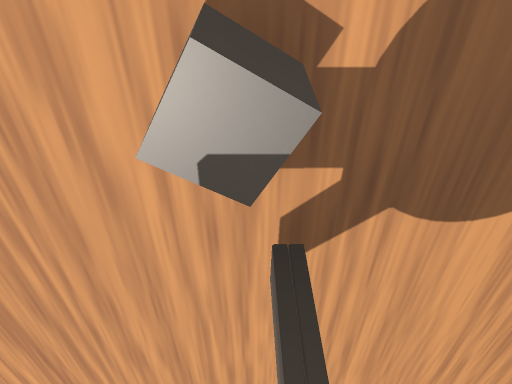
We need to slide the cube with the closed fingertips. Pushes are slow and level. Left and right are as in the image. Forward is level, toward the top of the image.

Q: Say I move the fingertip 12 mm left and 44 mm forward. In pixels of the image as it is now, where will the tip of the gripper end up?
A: (229, 98)

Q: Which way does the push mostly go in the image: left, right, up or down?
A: up

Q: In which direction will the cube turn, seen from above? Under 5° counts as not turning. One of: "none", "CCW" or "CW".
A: none

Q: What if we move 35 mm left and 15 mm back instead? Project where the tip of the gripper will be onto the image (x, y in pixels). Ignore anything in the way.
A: (158, 299)

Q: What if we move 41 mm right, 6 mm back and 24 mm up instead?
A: (481, 359)

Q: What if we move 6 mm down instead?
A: (283, 242)
